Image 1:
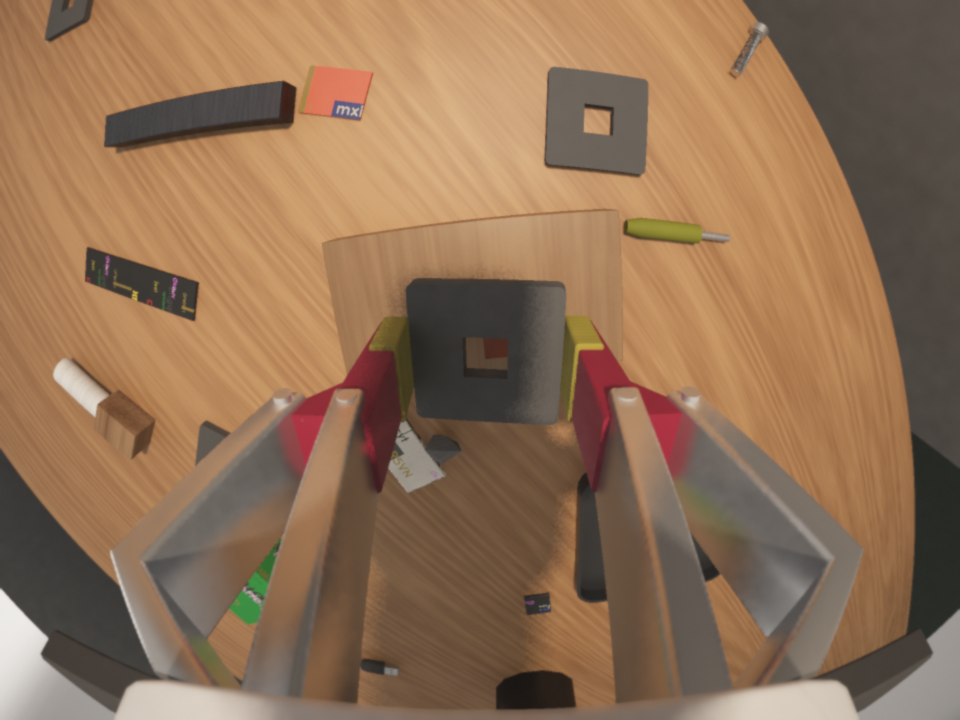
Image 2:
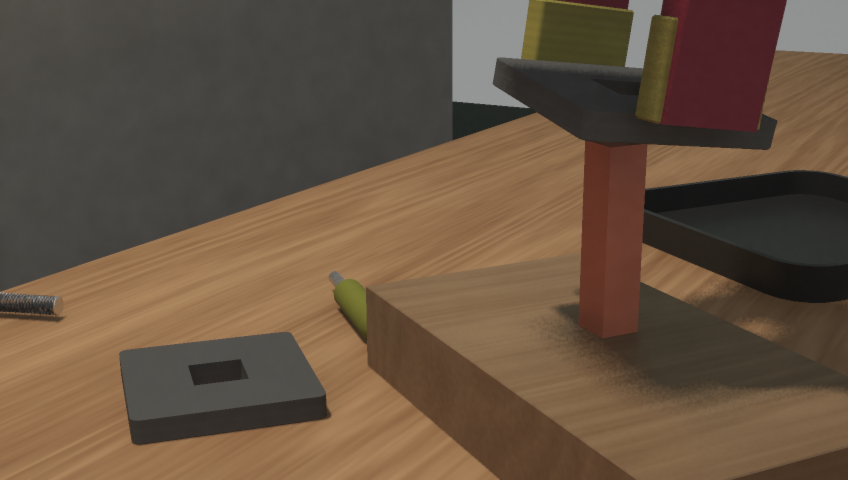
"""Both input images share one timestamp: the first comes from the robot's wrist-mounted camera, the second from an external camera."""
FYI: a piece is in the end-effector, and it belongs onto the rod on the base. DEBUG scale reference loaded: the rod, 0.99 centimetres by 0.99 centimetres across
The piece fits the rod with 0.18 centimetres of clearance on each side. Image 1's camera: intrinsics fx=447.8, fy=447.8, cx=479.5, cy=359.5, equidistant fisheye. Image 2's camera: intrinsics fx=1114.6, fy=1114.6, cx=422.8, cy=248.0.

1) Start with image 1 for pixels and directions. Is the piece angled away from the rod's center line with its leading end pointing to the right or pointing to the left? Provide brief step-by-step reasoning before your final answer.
Leading end at (487, 349)
10 mm back along its center line: (483, 364)
If it were straight, that would be at (487, 360)
The difference has a component of 4.2 px to the left
At about 3.41 px/mm, that's 4.2 / 3.41 = 1.2 mm
Its rear end leans asin(1.2 / 10) = 7° that way, so its leading end points to the right
Final answer: right
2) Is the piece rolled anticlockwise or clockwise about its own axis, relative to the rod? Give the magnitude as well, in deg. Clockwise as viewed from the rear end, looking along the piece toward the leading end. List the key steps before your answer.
Across its leading end, its midline runs from (416, 346) to (561, 352)
Matched to the rod, that would run from (416, 353) to (561, 346)
So it's rolled about 6° clockwise
Final answer: clockwise, 6 degrees
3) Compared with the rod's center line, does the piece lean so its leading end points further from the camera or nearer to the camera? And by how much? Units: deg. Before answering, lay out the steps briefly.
Leading end at (487, 349)
10 mm back along its center line: (483, 364)
If it were straight, that would be at (487, 360)
The difference has a component of 3.5 px further from the camera
At about 3.19 px/mm, that's 3.5 / 3.19 = 1.1 mm
Its rear end leans asin(1.1 / 10) = 6° that way, so its leading end points nearer to the camera
Final answer: nearer, 6 degrees
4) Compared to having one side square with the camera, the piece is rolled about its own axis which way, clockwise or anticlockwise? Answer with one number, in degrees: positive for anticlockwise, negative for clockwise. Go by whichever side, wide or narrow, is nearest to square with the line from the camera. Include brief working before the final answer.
Across its leading end, its midline runs from (416, 346) to (561, 352)
Square to the camera, that would run from (416, 331) to (558, 368)
So it's rolled about 14° anticlockwise
Final answer: +14
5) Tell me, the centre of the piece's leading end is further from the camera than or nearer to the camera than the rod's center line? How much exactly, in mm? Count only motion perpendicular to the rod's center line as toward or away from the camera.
nearer, 0.3 mm
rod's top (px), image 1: (498, 343)
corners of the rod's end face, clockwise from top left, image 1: (482, 330), (512, 327), (515, 356), (485, 359)
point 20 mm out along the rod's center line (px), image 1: (500, 365)
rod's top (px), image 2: (616, 141)
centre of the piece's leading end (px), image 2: (625, 115)
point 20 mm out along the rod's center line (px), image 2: (620, 52)
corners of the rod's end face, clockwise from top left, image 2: (585, 139), (621, 136), (647, 143), (610, 147)
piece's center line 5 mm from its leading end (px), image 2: (629, 93)
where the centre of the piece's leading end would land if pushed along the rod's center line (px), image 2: (623, 144)
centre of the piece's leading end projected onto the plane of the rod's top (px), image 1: (487, 343)
